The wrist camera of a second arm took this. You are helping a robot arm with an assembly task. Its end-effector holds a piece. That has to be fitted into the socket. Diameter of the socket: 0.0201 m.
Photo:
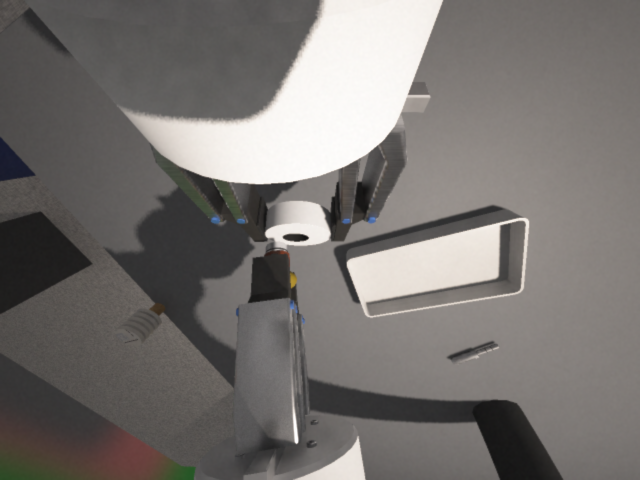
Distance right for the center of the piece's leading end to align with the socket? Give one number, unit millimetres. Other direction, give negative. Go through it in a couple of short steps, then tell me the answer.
Tip at (276, 246), socket at (295, 237)
Gap along the axis ≈ 1.9 mm
Pushed straight in, it lands at (276, 244)
Its miss has a component of 18.7 px left
Scale that way ≈ 1.29 px/mm
Offset = 18.7 / 1.29 = 14.5 mm
Final answer: 14.5
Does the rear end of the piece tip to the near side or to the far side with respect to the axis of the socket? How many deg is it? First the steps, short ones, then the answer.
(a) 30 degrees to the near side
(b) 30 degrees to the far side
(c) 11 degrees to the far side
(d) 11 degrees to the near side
If it were straight, the piece would be seen about 74° from end-on
It's seen about 63° from end-on
Its rear end leans 74 - 63 = 11° to the near side, so its tip points to the far side
Final answer: d
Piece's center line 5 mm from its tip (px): (276, 251)
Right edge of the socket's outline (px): (309, 238)
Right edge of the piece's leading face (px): (286, 246)
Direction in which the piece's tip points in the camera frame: [-0.13, -0.87, 0.47]
